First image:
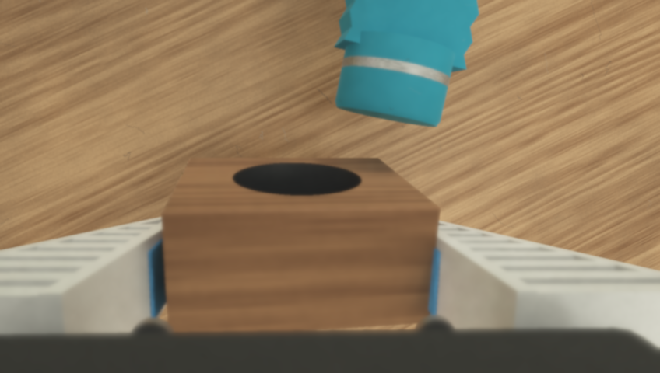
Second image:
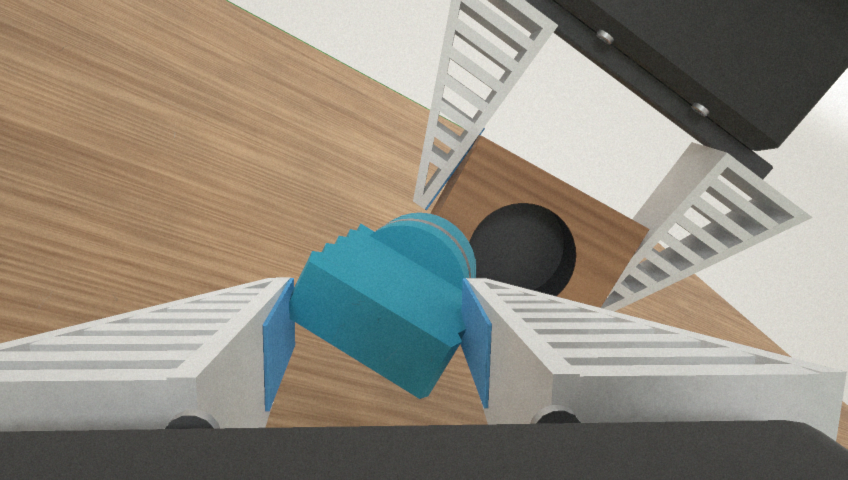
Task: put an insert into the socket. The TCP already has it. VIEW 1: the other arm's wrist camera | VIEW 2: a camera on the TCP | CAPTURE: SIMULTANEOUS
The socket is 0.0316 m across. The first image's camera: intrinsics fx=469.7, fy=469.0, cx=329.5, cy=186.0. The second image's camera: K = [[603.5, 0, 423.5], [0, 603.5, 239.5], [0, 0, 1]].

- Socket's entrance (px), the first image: (297, 177)
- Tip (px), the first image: (386, 117)
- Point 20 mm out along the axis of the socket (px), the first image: (299, 94)
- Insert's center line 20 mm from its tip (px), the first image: (401, 43)
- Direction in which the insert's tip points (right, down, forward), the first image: [-0.20, 0.97, 0.11]
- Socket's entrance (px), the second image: (521, 257)
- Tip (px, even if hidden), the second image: (422, 265)
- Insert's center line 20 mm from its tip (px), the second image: (403, 287)
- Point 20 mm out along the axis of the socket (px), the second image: (533, 274)
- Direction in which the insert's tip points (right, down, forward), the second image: [0.22, -0.21, 0.95]
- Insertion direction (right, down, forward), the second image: [0.00, -0.19, 0.98]
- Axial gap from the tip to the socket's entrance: 13 mm
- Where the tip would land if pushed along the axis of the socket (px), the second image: (422, 254)
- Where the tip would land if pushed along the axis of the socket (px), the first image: (382, 164)
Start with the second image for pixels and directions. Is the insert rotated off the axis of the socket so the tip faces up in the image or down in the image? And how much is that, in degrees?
Up, 2 degrees
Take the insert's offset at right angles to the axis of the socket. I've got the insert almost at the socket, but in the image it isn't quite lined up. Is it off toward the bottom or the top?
top
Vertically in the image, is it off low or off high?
High
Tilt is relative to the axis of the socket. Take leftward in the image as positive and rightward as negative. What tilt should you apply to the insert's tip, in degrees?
13°
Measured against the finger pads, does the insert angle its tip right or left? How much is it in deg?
Right, 17 degrees
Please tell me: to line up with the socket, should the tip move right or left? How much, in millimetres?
Right, 28 mm
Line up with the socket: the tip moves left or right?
Right
